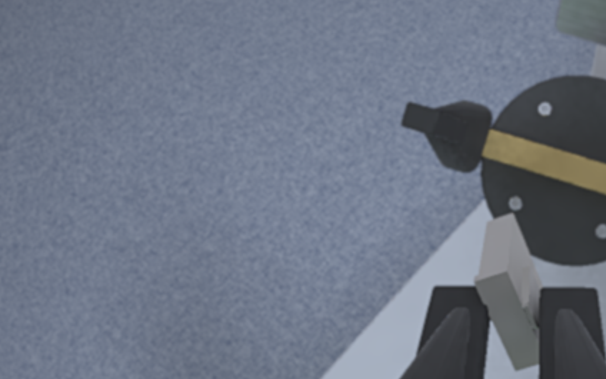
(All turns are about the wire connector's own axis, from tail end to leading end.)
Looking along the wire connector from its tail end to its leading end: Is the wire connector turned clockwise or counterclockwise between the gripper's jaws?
counterclockwise
